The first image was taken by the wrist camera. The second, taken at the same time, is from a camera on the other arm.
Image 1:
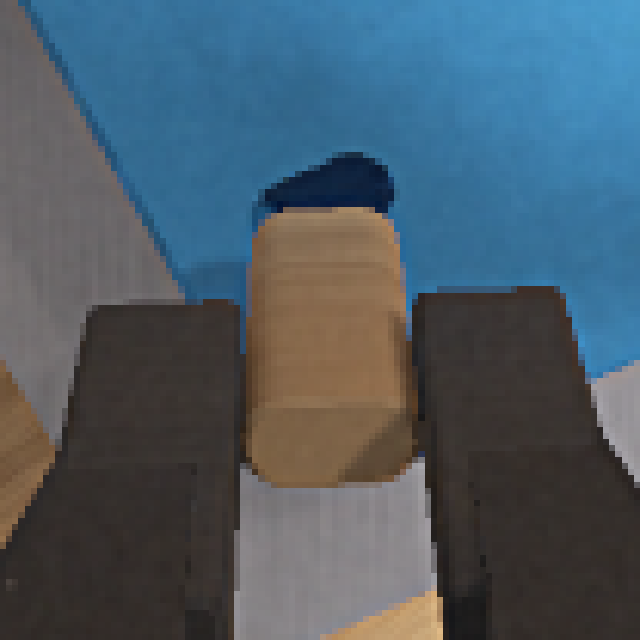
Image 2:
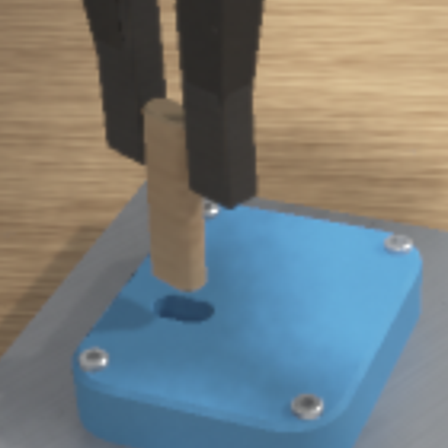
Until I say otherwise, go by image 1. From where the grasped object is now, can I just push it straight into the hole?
Not yet. Tilt the grasped object's back end 3° to the far side, pivoting on its tip. Roll it 24° counterclockwise, as seen from its back end. Then push it straight in.
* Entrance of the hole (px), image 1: [322, 206]
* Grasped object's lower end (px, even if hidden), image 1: [325, 244]
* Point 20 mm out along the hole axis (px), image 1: [327, 321]
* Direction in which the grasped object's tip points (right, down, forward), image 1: [-0.08, -0.27, 0.96]
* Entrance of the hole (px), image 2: [182, 308]
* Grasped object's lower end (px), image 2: [178, 278]
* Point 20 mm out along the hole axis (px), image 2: [173, 214]
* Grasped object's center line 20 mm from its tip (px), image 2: [174, 179]
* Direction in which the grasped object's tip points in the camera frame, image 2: [0.01, 0.85, 0.53]
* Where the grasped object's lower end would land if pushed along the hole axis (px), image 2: [181, 309]
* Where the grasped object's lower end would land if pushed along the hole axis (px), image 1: [323, 208]

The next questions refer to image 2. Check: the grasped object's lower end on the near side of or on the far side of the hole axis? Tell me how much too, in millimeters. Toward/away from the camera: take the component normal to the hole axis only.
Near side, 0.2 mm

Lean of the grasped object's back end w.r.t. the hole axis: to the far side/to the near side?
Far side

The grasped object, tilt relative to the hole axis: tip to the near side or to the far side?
Near side
